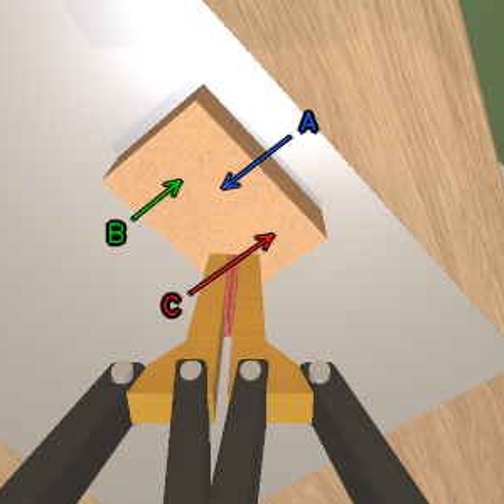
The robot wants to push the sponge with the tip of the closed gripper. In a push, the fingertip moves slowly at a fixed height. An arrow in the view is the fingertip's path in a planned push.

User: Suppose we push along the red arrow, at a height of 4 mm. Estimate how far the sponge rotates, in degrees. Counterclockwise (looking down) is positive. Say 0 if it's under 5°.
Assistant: 30
